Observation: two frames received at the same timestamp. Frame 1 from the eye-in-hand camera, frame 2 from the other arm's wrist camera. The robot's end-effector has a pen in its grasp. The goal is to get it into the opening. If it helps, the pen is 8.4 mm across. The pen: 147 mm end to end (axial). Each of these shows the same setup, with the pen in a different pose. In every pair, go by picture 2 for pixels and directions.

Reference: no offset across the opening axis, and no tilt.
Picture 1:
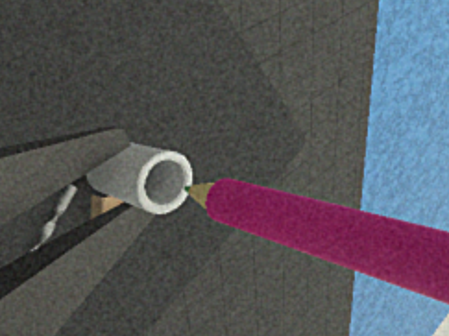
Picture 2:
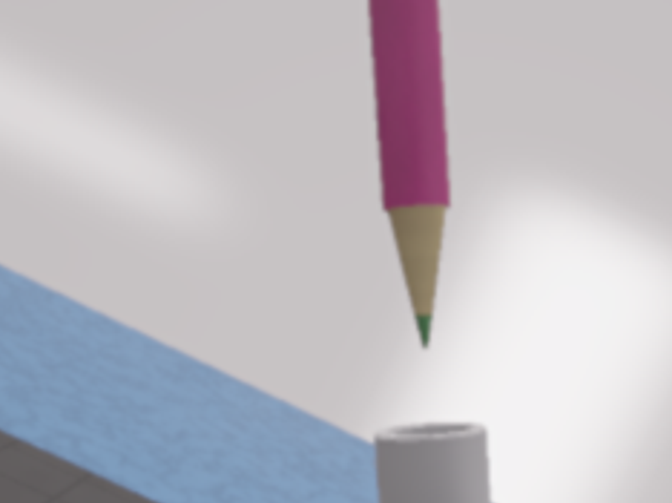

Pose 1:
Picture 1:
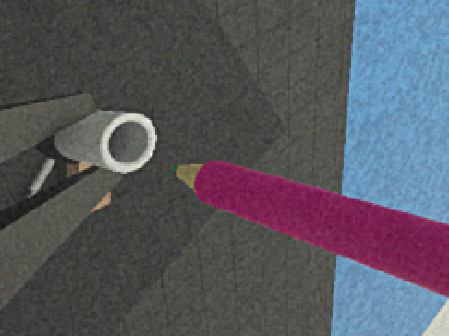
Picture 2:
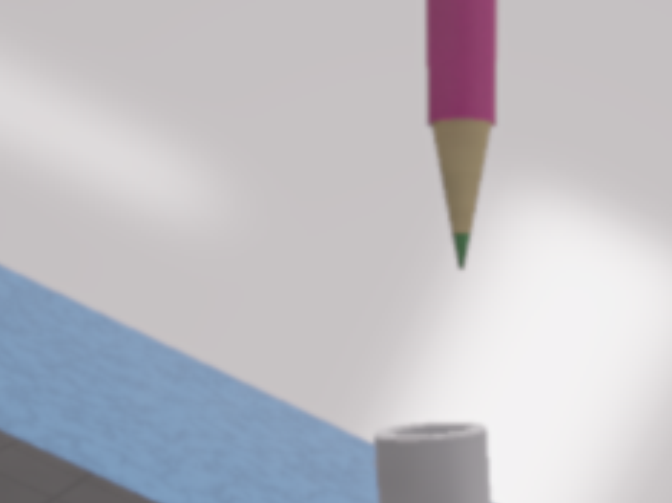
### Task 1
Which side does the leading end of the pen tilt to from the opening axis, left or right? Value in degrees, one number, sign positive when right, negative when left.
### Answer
-3
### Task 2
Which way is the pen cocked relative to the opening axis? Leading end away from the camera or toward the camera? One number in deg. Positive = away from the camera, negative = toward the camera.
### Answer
0

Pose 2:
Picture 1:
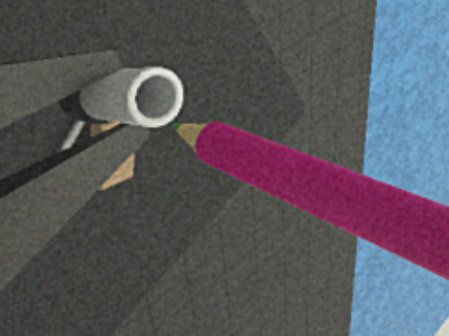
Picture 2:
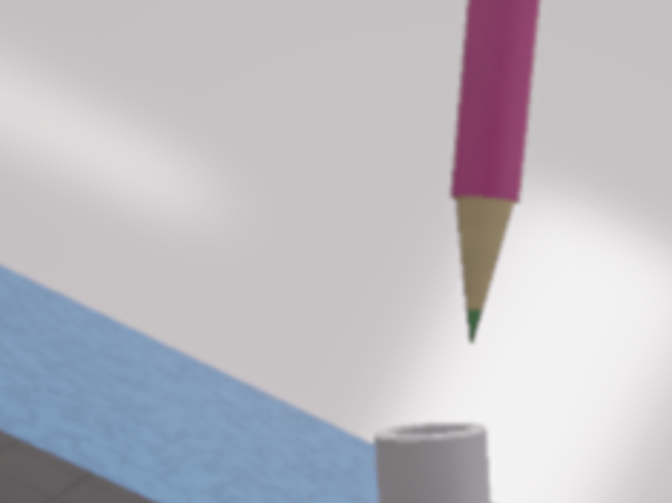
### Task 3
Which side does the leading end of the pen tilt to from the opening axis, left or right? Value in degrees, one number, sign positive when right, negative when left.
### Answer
-9
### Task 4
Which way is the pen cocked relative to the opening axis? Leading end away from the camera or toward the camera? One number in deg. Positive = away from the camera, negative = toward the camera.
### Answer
1

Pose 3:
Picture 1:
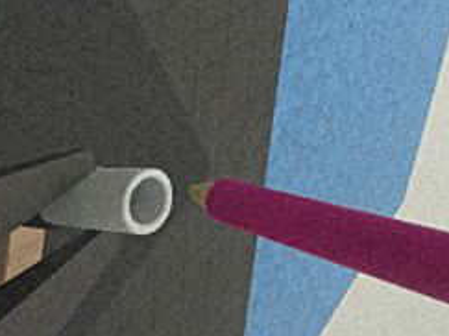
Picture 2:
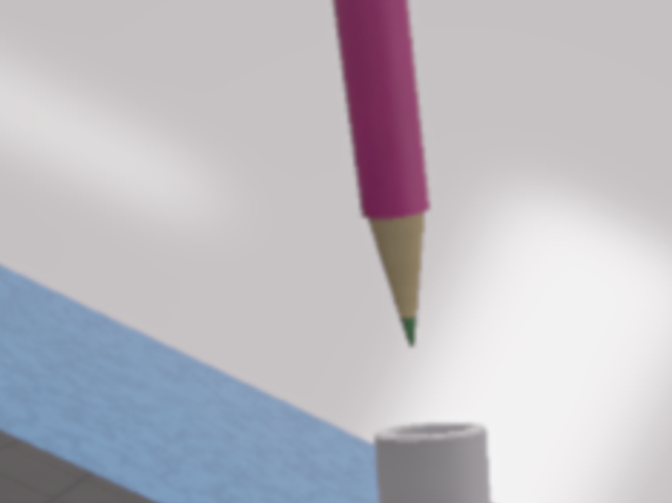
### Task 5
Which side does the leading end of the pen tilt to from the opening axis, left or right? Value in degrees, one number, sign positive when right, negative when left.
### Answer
3
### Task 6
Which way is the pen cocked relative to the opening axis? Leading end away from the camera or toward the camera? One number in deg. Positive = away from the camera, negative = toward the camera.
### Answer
15

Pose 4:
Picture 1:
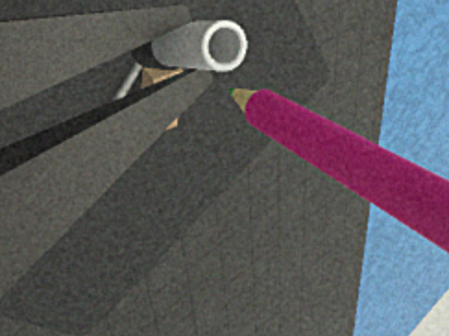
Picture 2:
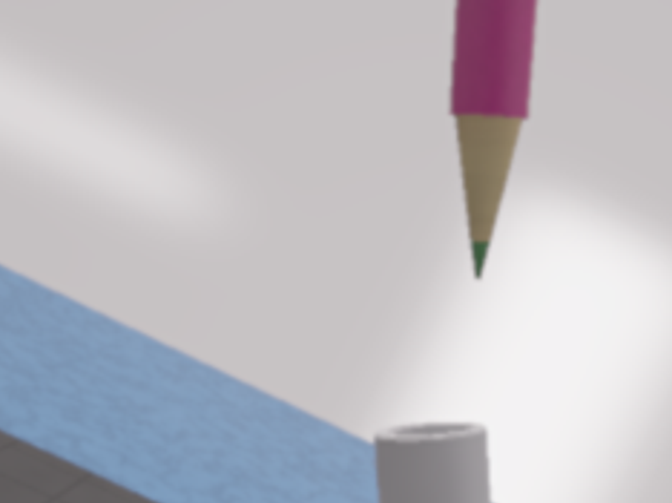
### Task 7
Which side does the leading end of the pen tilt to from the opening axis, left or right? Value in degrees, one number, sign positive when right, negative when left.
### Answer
-7
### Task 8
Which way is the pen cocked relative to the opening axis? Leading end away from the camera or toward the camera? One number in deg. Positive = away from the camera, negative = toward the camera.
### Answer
8
